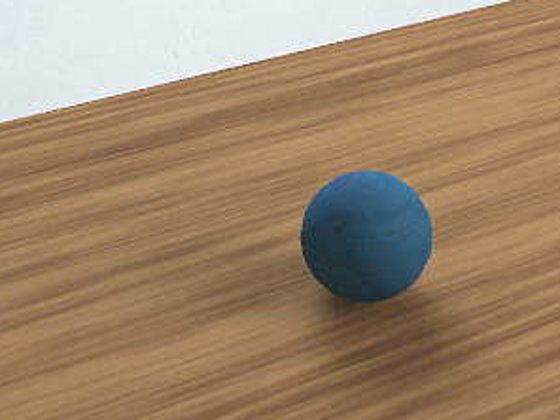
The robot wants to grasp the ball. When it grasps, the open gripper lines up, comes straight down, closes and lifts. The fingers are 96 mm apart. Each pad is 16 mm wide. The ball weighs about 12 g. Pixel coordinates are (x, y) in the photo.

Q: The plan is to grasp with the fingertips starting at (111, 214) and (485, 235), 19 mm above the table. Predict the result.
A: It's held firmly, and lifts cleanly.
